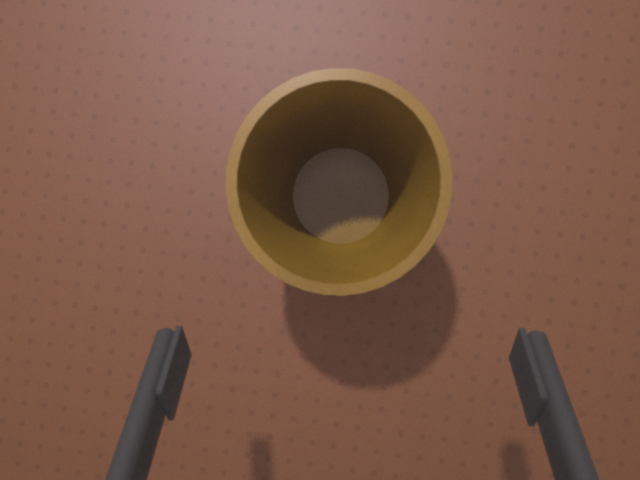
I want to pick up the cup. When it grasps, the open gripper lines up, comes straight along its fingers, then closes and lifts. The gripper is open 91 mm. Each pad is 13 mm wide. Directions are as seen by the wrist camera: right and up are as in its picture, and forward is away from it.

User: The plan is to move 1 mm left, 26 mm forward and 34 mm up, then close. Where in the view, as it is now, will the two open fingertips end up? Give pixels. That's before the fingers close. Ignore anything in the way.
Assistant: (205, 224) and (480, 223)

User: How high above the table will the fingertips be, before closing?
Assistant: 58 mm

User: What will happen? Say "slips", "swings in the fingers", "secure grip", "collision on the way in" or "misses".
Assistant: secure grip

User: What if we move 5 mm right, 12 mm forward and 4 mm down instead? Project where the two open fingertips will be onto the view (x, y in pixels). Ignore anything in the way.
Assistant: (213, 345) and (515, 347)

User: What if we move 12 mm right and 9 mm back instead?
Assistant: (225, 346) and (575, 349)

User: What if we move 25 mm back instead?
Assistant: (159, 360) and (555, 365)
